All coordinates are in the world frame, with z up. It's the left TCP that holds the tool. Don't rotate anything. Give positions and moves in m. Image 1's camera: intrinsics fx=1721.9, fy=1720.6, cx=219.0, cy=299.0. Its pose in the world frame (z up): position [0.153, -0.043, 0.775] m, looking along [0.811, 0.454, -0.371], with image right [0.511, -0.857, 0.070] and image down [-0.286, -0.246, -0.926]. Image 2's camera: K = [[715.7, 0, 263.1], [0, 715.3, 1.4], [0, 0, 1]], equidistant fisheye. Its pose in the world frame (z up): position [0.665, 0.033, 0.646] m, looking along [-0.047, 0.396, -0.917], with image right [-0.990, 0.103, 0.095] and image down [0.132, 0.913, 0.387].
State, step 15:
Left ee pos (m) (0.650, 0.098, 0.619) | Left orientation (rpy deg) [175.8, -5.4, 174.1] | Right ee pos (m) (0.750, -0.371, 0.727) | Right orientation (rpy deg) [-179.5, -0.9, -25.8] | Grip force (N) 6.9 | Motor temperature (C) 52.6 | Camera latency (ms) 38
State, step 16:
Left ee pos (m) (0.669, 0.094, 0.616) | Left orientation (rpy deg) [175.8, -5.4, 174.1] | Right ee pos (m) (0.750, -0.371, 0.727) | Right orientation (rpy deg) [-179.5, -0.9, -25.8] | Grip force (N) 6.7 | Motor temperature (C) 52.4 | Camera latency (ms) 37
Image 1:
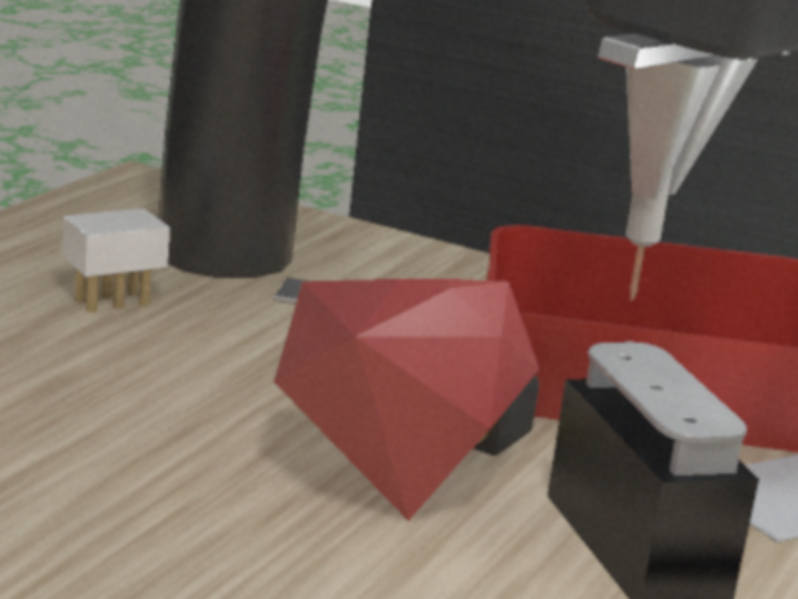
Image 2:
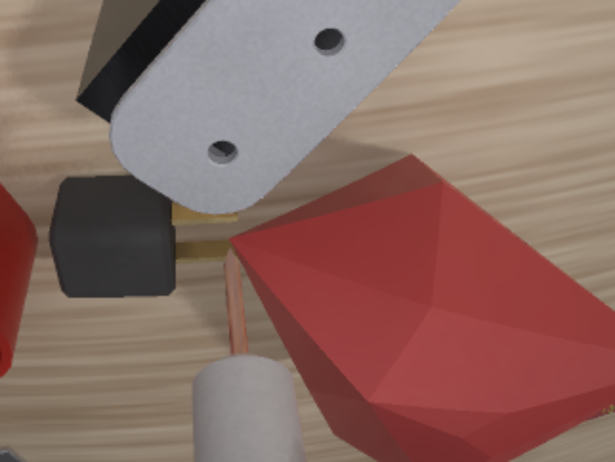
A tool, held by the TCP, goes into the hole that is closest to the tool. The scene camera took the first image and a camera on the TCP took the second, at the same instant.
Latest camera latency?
37 ms
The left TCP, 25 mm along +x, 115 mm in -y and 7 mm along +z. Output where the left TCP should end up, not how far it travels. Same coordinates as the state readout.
(0.694, -0.021, 0.623)
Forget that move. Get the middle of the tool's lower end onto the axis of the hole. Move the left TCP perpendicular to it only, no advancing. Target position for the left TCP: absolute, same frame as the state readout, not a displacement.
(0.669, 0.093, 0.616)
